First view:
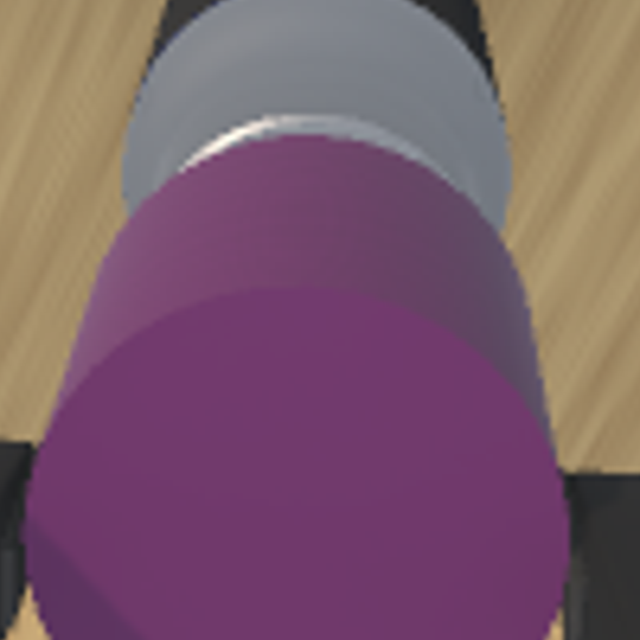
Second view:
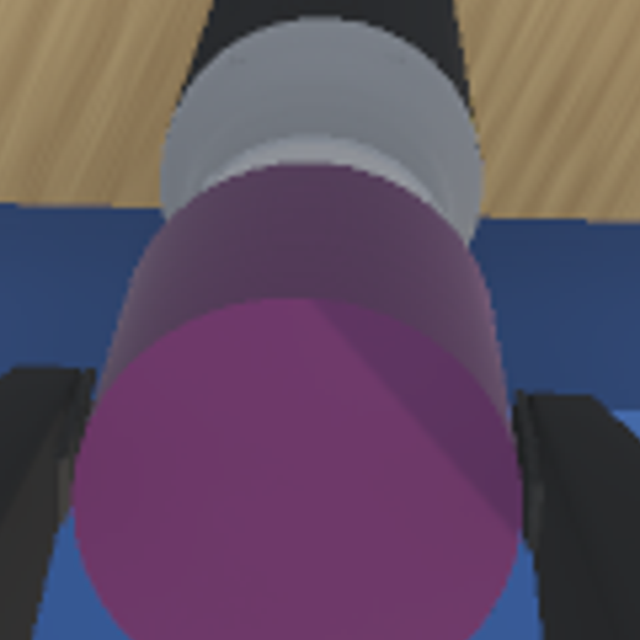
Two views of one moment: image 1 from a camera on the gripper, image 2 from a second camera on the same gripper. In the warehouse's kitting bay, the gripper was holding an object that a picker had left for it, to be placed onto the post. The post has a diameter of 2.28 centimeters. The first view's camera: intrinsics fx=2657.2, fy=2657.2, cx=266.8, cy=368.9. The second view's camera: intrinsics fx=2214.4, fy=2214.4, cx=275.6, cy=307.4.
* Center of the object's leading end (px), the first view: [308, 352]
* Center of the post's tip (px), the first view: [311, 286]
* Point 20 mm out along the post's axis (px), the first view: [306, 392]
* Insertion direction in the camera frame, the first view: [0.03, -0.33, 0.94]
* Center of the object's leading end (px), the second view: [307, 340]
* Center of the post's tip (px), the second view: [312, 278]
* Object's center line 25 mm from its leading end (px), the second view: [298, 479]
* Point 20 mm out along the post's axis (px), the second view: [305, 368]
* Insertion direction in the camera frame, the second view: [0.04, -0.33, 0.94]
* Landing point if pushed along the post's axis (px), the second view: [312, 280]
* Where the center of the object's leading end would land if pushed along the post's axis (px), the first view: [311, 283]
